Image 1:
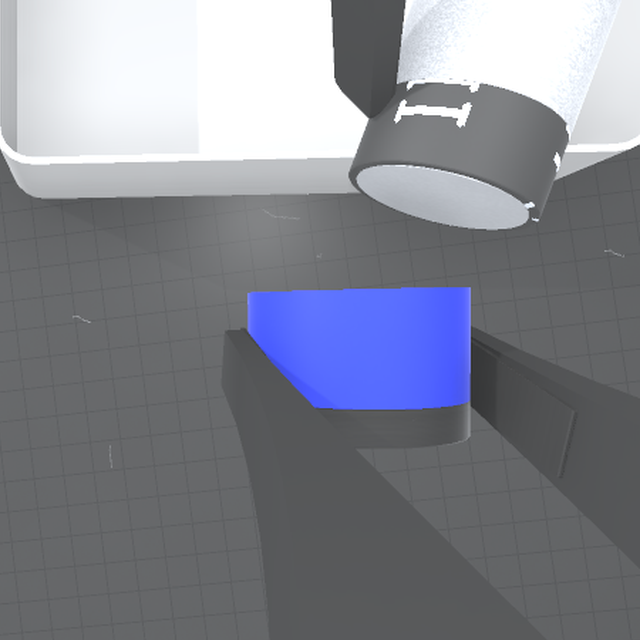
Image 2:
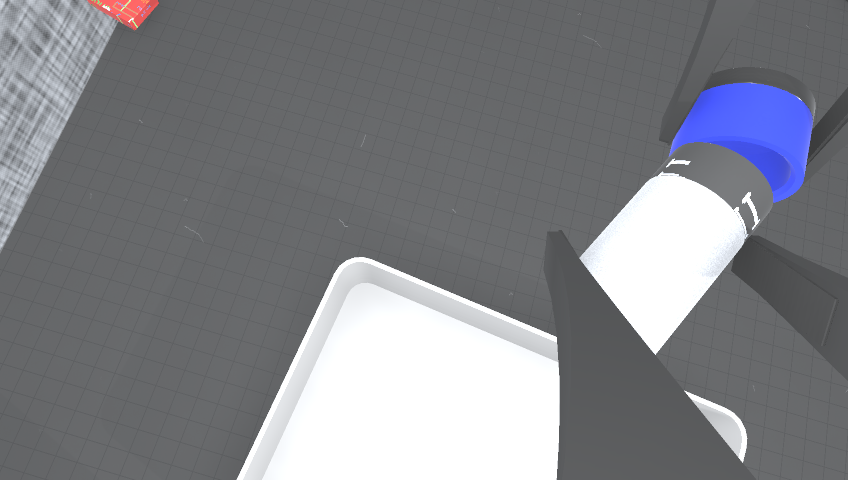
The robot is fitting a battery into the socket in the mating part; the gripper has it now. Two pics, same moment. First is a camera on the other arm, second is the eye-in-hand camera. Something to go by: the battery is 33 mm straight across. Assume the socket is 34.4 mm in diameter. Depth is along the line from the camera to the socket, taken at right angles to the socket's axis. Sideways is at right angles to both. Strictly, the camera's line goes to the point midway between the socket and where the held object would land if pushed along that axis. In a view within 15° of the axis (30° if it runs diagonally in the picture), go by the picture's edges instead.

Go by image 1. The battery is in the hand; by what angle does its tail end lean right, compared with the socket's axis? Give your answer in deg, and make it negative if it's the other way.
19
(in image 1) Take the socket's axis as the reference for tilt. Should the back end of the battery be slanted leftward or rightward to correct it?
It should be slanted leftward.
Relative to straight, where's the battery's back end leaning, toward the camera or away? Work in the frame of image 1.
It's leaning away from the camera.
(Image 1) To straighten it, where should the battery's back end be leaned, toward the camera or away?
It should be leaned toward the camera.
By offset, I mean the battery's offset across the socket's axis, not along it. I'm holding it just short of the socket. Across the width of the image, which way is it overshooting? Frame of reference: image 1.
To the right.
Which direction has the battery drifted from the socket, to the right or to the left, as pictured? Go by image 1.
It has drifted to the right.
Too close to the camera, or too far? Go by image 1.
Too close.
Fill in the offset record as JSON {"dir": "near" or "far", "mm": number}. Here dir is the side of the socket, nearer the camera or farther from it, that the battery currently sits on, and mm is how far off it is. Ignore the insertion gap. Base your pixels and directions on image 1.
{"dir": "near", "mm": 11.3}
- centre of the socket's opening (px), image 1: (353, 290)
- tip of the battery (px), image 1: (438, 199)
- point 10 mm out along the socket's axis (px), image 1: (353, 241)
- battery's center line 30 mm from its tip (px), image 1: (495, 45)
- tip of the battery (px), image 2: (719, 182)
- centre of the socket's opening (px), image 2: (731, 173)
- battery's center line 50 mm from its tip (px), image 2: (622, 297)
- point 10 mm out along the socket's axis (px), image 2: (726, 198)
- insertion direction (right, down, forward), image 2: [0.36, -0.87, 0.34]
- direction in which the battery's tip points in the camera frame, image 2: [0.68, -0.69, 0.23]
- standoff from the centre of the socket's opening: 16.2 mm
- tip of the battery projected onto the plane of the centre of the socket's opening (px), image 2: (728, 140)
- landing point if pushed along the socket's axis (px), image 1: (438, 287)
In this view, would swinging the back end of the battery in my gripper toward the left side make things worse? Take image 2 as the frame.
Yes
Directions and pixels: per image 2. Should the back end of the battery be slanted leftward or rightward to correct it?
It should be slanted rightward.
